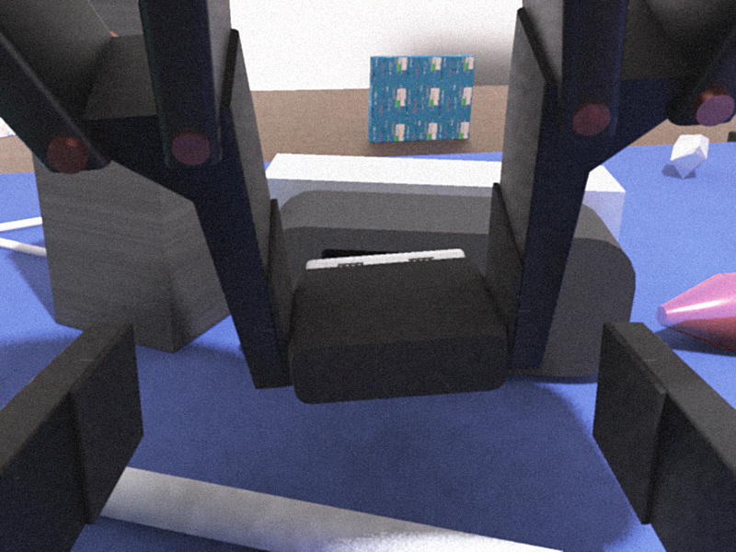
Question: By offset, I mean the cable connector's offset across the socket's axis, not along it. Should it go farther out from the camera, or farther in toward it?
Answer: Farther out from the camera, 5.1 mm.
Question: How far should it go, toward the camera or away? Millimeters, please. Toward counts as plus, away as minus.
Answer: -5.1 mm
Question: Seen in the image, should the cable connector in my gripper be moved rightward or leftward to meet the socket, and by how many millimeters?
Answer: Rightward, 1.5 mm
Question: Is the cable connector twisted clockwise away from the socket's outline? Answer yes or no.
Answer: No
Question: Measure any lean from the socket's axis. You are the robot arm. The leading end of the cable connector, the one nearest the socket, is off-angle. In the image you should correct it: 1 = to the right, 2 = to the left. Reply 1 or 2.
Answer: 1
